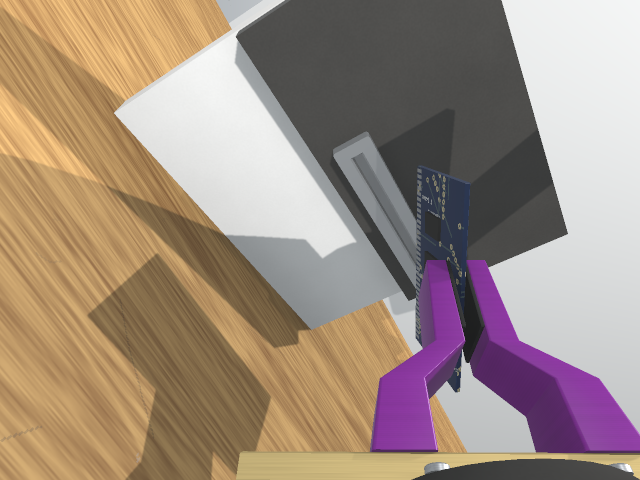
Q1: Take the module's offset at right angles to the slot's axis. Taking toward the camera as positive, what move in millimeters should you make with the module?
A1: 2 mm
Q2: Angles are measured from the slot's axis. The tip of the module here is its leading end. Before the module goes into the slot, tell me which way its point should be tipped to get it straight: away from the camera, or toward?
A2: Toward
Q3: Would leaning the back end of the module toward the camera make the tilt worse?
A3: Yes
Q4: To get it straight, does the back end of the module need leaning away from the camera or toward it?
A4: Away from the camera
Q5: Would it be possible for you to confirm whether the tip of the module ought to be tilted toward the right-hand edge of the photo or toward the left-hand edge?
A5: It ought to be tilted toward the right-hand edge.
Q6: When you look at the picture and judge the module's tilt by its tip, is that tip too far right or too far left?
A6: The tip is too far left.
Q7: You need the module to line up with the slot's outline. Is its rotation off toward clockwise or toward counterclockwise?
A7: It's off toward clockwise.
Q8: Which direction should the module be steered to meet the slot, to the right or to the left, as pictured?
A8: It should be steered to the left.
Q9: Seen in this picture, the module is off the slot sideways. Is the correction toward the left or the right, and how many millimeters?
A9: Toward the left, 4 mm
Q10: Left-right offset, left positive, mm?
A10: -4 mm
